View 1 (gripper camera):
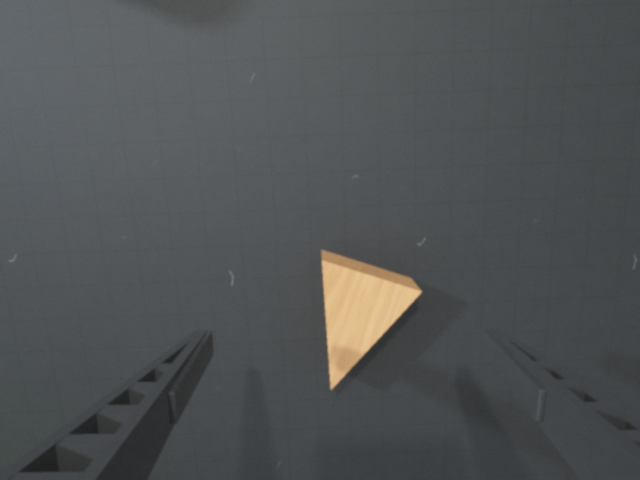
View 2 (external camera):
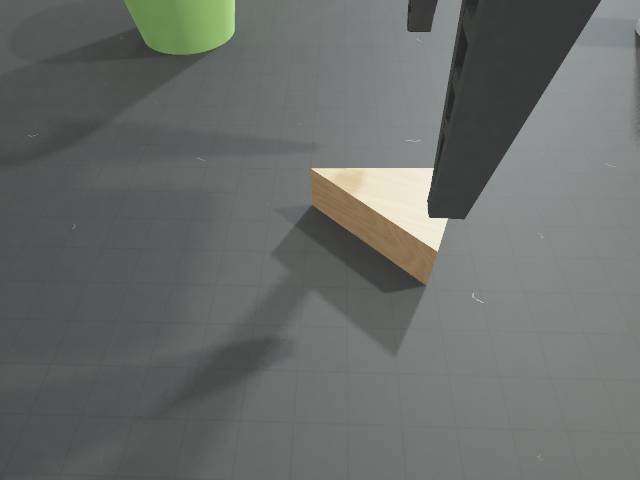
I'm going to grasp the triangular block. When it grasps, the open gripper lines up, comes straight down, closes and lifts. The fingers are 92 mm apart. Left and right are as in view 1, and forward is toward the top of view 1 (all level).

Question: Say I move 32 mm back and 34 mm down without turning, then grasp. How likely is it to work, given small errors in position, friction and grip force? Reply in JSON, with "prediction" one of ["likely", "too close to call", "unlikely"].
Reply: {"prediction": "too close to call"}

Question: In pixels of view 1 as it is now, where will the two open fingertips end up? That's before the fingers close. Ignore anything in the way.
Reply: (236, 376) and (444, 374)
